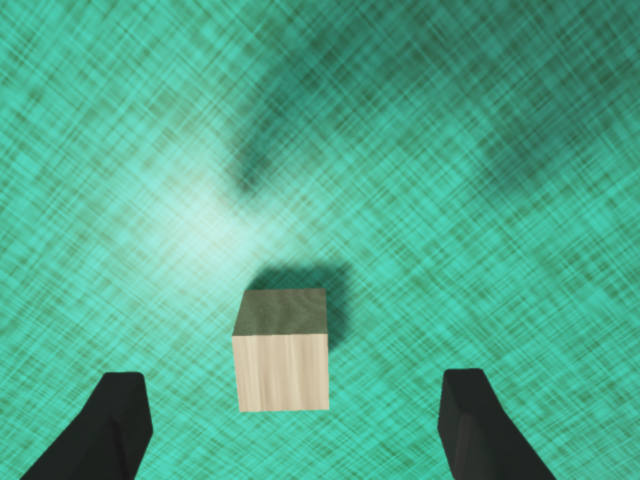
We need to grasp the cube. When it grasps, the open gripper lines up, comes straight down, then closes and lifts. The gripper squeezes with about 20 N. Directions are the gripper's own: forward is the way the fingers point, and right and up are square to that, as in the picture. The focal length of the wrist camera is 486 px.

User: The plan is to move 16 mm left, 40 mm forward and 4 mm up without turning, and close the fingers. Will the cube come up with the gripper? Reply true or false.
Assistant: false

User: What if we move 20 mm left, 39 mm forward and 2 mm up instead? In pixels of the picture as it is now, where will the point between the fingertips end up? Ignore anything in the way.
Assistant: (235, 311)

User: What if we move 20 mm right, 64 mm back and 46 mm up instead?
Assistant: (483, 478)
